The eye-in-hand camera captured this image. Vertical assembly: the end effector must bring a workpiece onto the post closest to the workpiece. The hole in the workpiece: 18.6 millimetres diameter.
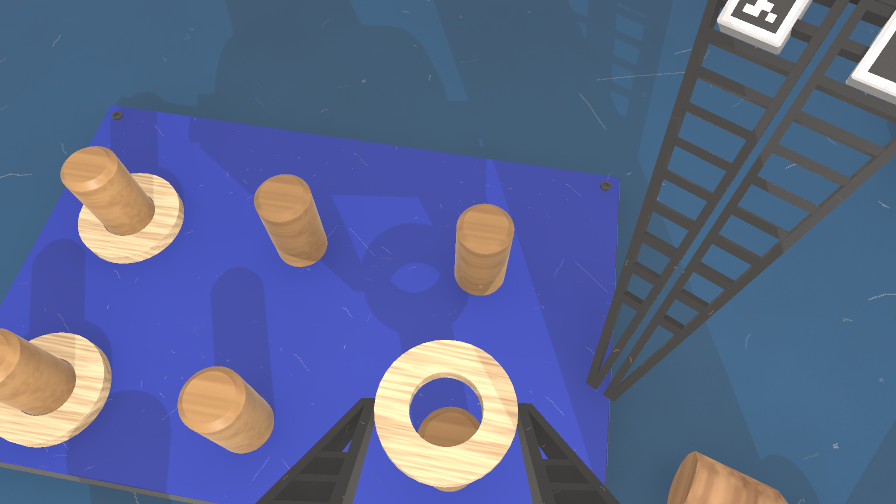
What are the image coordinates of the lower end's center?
(445, 413)

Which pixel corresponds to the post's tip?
(450, 439)

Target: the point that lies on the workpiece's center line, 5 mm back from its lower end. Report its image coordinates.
(446, 408)

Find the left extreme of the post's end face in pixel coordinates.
(423, 439)

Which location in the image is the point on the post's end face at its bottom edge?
(450, 467)

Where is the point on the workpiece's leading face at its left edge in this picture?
(375, 412)

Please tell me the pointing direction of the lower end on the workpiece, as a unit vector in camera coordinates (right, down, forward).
[-0.03, 0.46, 0.89]

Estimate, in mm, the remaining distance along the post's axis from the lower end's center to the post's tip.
Can't tell exactly when looking along the axis: about 0 to 6 mm. A side view would settle it.

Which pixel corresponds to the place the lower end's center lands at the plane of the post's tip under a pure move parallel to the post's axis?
(445, 415)

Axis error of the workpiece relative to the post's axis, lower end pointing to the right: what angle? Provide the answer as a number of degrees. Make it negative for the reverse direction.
-1

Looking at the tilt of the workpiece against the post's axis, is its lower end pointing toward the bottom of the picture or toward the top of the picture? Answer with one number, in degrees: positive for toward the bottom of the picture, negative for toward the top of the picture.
0

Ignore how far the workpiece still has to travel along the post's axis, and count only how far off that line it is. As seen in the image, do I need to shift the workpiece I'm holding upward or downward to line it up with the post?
downward

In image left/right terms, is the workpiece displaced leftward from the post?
Yes

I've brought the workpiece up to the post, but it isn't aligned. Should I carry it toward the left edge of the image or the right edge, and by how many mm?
The right edge, 1.3 mm
